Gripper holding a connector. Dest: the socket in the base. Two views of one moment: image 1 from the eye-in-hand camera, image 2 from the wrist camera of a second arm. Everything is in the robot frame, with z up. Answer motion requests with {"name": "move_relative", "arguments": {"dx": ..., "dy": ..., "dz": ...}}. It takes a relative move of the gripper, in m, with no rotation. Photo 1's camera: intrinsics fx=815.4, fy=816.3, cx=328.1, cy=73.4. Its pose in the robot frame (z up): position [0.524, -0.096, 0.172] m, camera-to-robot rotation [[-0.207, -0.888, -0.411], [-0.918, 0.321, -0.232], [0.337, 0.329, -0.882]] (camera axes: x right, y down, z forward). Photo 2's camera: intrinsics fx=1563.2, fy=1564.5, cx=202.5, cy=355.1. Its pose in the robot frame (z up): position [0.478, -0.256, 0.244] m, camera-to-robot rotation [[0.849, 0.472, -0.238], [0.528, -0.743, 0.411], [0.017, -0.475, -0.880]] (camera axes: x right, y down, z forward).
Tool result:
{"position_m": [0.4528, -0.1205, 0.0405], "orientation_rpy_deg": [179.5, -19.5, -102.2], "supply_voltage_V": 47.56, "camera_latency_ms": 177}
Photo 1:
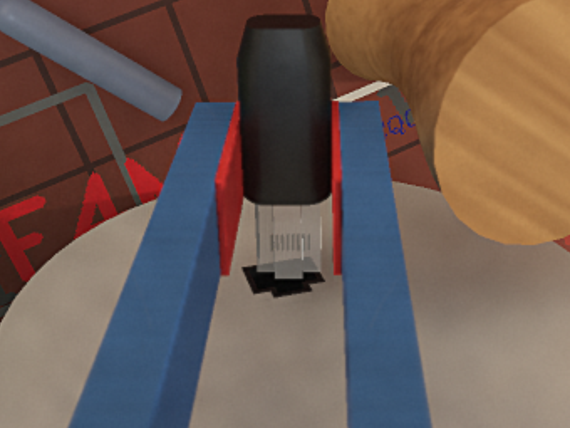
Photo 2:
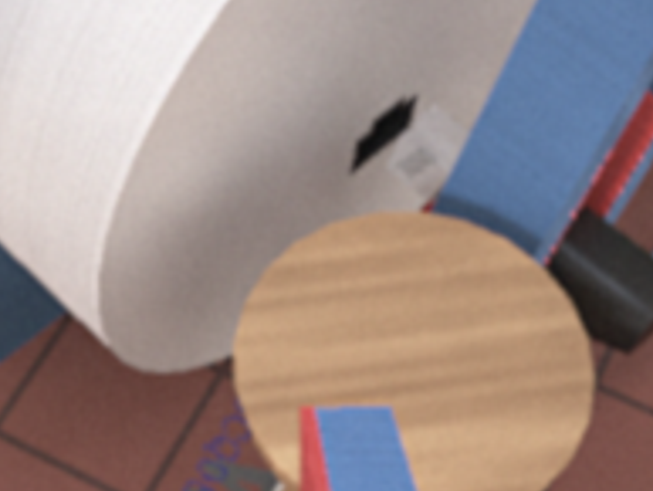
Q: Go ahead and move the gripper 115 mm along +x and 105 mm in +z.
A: {"name": "move_relative", "arguments": {"dx": 0.1150, "dy": 0.0000, "dz": 0.1050}}
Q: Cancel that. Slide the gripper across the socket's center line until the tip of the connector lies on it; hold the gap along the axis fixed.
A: {"name": "move_relative", "arguments": {"dx": 0.0000, "dy": -0.0001, "dz": -0.0045}}
